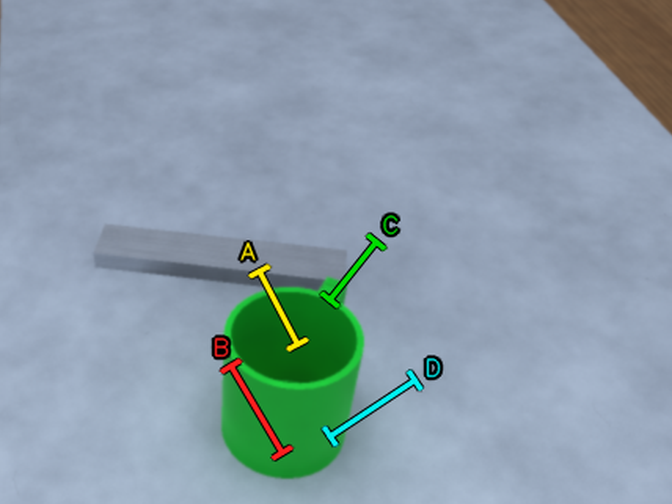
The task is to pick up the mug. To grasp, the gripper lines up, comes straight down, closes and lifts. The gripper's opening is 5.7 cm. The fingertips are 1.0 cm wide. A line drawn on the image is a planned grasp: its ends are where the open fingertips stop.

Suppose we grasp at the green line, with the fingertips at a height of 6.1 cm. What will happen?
A finger hits the mug on the way in.
